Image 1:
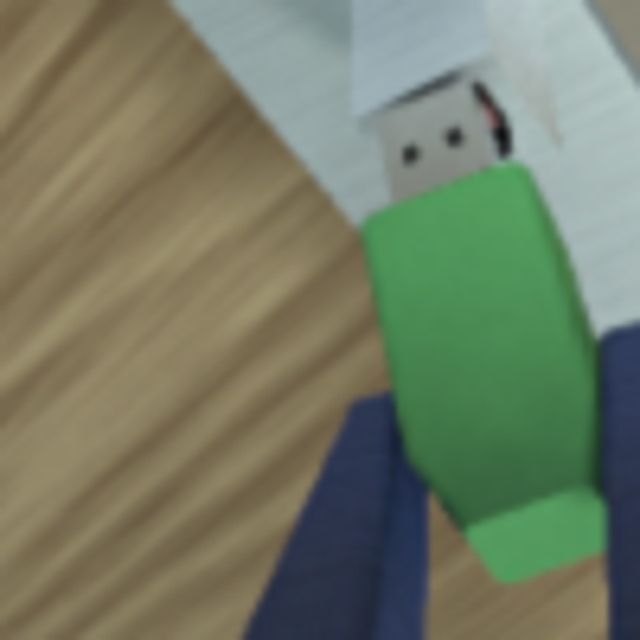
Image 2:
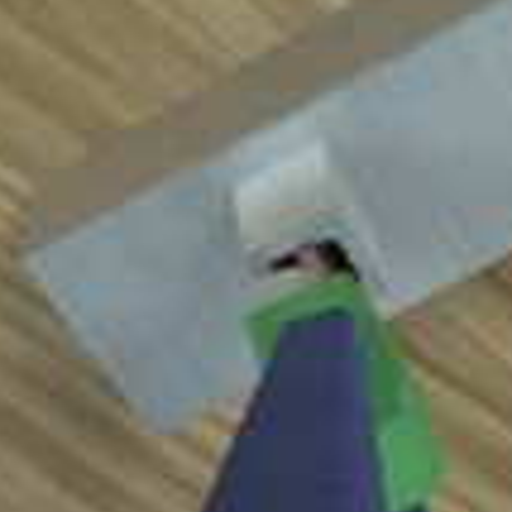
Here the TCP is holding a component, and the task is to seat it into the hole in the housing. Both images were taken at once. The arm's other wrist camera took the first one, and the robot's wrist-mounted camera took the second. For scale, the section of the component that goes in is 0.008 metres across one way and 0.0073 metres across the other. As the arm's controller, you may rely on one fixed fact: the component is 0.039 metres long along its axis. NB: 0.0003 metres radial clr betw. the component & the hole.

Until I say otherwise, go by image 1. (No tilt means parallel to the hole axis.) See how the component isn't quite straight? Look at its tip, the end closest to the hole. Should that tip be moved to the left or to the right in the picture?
Right
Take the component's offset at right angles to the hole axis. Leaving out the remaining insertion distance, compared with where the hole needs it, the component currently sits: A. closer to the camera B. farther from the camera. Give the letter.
A
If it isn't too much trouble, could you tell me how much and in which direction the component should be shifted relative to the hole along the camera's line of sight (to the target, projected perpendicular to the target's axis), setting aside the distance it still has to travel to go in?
3.0 mm away from the camera
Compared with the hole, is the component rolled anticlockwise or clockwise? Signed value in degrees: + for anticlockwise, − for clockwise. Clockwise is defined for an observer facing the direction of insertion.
-9
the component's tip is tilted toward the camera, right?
yes
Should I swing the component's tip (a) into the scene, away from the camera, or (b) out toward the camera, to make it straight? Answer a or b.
a
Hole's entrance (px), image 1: [457, 136]
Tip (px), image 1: [435, 126]
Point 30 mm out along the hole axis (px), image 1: [478, 408]
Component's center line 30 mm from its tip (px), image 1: [515, 426]
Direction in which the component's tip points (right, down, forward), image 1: [-0.21, -0.67, 0.71]
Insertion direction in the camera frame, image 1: [-0.07, -0.61, 0.79]
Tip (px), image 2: [294, 300]
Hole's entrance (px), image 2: [318, 275]
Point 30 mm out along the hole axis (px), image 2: [353, 434]
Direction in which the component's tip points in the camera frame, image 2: [-0.23, -0.31, 0.92]
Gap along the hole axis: 2.2 mm
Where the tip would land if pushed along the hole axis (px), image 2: [292, 290]
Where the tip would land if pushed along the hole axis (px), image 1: [434, 109]
